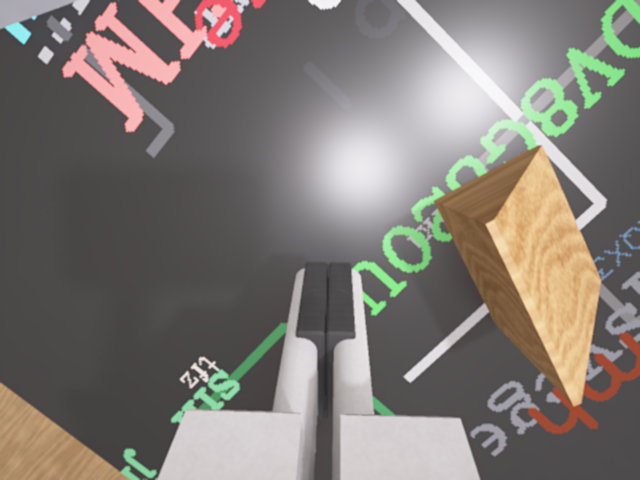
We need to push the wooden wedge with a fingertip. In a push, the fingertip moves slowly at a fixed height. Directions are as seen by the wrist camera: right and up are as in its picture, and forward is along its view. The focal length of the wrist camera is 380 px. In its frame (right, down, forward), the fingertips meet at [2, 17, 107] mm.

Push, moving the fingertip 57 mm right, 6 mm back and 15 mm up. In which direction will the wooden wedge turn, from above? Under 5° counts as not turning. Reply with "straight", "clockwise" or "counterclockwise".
clockwise

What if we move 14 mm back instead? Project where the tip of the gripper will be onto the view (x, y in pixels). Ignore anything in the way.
[329, 311]

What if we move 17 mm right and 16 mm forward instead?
[379, 293]

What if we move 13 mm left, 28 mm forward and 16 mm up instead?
[290, 245]
